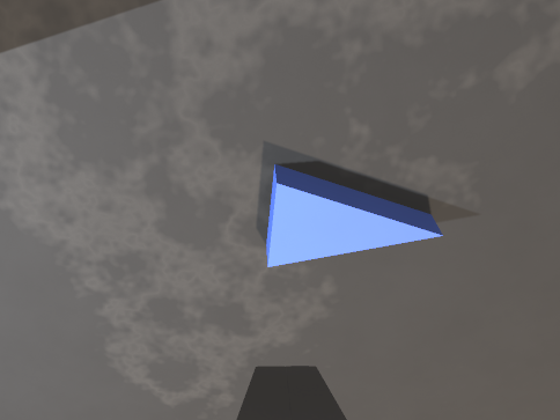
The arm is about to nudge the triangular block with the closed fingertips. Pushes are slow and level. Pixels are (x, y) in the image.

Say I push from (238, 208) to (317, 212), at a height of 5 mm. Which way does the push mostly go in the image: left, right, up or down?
right

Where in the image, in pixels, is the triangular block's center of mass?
(326, 219)

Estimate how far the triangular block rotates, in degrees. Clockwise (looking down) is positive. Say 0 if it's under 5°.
0
